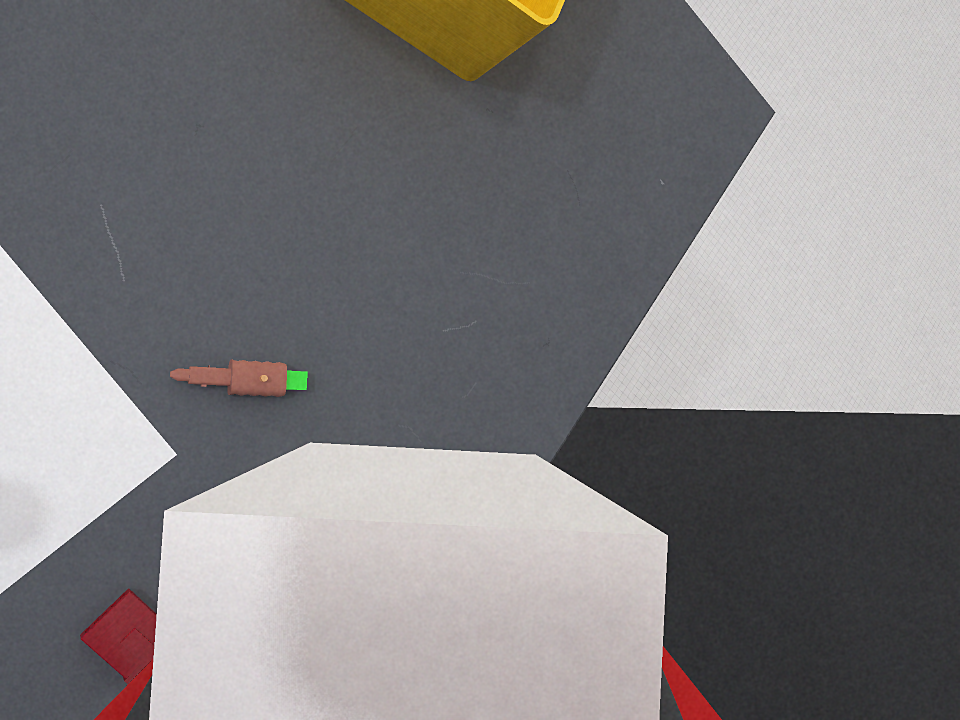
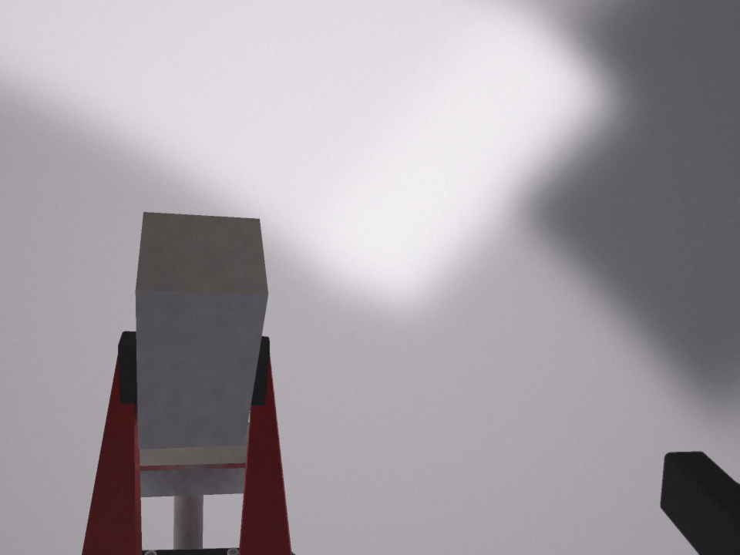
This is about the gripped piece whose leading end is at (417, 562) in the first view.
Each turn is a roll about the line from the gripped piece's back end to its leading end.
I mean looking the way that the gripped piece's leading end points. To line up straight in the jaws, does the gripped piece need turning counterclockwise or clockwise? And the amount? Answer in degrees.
Counterclockwise, 4°

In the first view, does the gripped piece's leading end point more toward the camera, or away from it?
Away
